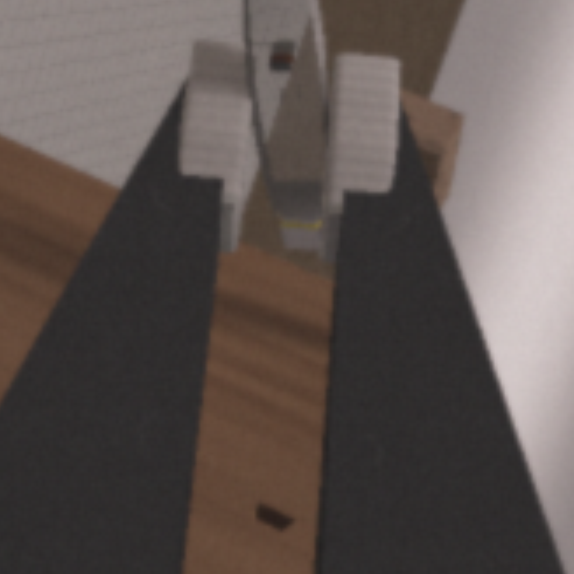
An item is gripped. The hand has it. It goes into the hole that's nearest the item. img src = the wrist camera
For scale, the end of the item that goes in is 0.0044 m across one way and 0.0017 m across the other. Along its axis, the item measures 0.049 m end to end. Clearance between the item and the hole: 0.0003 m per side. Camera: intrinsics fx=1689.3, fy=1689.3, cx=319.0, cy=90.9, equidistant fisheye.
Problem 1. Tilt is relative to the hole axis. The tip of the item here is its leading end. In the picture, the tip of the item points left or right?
right

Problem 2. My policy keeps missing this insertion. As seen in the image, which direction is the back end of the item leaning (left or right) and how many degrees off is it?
Left, 8 degrees

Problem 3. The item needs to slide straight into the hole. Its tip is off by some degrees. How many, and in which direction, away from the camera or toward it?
4 degrees, toward the camera.

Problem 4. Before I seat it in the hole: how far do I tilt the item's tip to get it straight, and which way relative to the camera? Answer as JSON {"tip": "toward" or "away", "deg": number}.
{"tip": "away", "deg": 4}

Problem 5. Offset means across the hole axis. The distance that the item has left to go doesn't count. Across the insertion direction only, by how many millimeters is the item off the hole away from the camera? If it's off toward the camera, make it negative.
+1.0 mm

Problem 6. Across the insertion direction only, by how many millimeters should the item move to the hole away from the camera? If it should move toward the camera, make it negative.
-1.0 mm

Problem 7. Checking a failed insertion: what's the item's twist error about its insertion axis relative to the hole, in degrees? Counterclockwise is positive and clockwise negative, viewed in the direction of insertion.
21°
